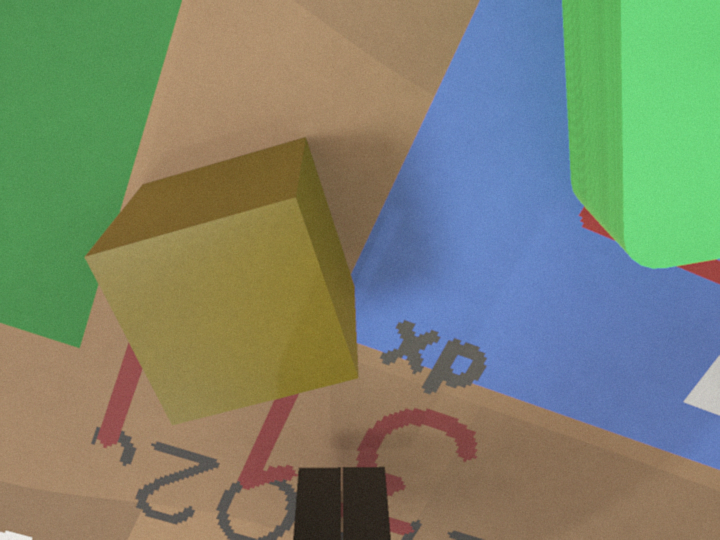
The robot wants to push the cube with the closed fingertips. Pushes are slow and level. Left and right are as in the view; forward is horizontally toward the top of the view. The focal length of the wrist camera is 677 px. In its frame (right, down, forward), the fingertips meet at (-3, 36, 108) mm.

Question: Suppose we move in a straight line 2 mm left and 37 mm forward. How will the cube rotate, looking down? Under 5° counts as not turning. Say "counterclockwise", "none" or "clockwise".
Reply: counterclockwise
